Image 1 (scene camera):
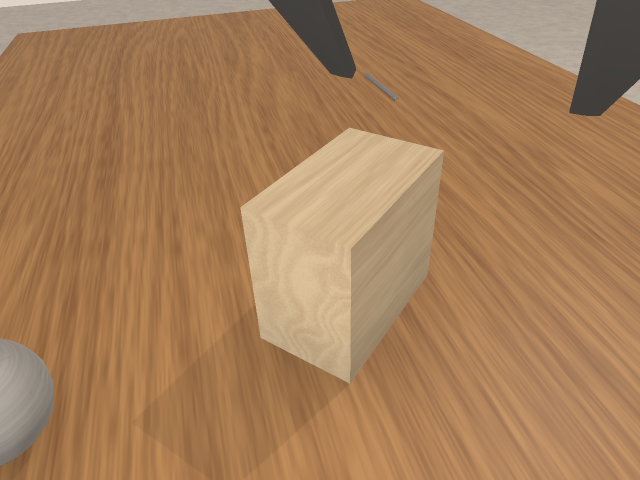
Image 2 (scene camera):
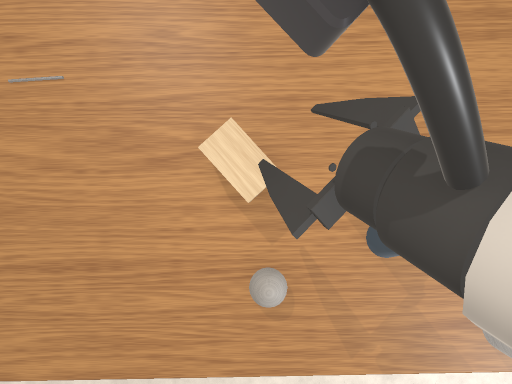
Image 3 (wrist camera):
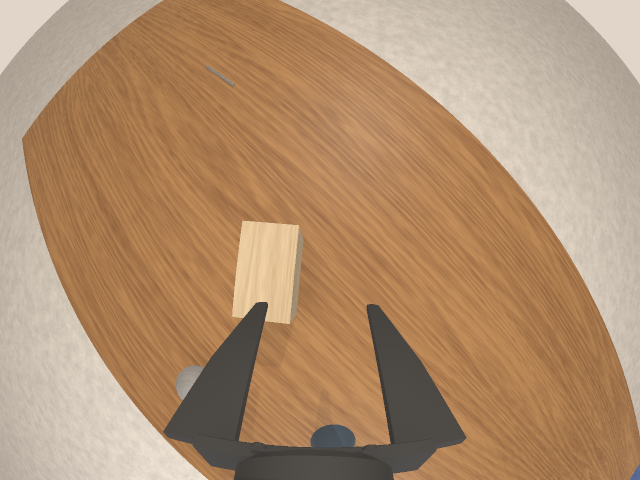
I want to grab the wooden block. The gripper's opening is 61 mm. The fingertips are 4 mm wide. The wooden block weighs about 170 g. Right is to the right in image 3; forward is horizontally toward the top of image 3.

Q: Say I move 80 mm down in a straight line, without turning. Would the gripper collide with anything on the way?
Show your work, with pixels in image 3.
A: Path of the gripper's tip: [317, 306] to [317, 298]
Height above the table: 124 mm to 44 mm
After 50 mm, a finger hits the wooden block at [274, 301].
Answer: Yes
